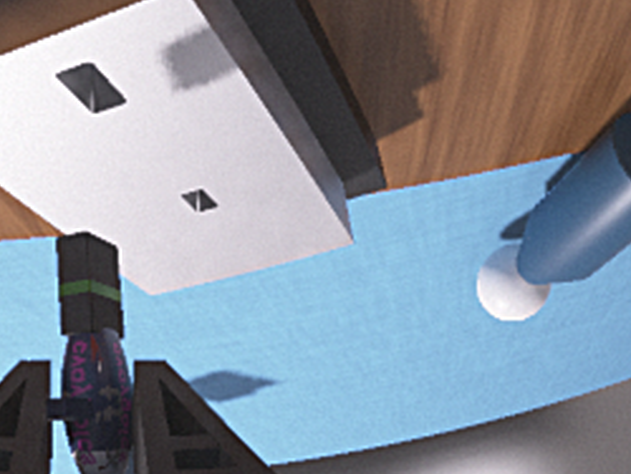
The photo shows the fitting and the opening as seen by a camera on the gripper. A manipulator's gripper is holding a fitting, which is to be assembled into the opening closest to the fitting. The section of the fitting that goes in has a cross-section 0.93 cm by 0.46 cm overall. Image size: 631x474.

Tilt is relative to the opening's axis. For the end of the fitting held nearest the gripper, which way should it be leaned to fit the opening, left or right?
left
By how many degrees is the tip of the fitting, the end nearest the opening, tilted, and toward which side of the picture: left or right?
4.1° to the left
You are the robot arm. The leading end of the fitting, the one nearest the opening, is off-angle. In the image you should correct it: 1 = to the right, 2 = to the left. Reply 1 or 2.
1
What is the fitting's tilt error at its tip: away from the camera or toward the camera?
The tip is off by 9.2° toward the camera.
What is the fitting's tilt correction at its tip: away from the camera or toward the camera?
The tip needs 9.2° away from the camera.
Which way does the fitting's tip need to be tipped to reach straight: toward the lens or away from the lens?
Away from the lens, by 9.2°.
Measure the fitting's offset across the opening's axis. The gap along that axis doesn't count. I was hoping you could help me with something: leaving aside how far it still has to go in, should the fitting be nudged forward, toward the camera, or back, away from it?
forward
